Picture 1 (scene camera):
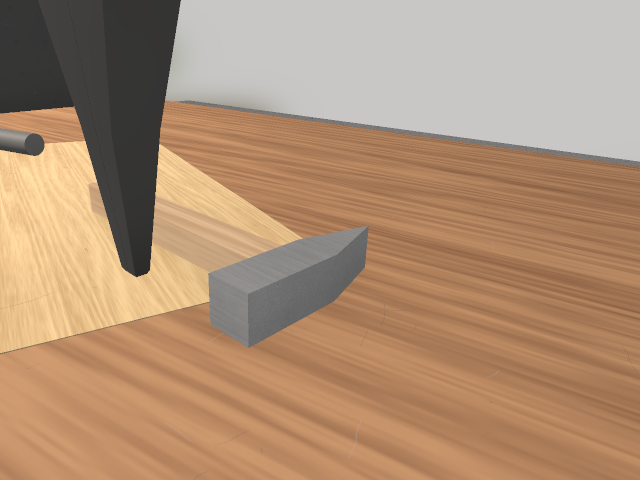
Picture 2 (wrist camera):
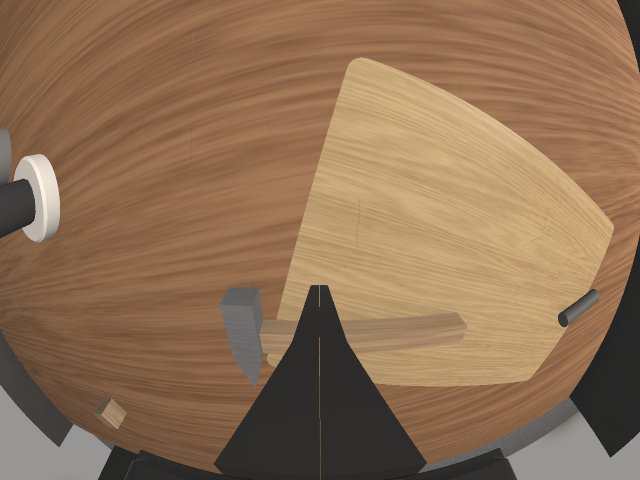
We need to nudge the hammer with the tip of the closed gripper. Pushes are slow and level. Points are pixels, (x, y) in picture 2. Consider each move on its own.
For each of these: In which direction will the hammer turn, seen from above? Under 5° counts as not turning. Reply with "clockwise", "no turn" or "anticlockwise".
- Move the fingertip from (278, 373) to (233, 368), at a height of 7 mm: clockwise
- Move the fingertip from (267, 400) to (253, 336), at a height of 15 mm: clockwise
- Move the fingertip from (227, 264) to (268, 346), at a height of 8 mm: no turn
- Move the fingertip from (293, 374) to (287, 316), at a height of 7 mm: anticlockwise
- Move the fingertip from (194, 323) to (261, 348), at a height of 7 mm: anticlockwise
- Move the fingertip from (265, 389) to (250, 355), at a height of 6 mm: clockwise
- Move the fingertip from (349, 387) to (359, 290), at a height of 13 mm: anticlockwise
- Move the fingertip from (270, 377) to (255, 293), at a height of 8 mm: anticlockwise
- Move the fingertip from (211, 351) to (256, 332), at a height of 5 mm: no turn
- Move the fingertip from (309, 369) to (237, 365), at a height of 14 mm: clockwise
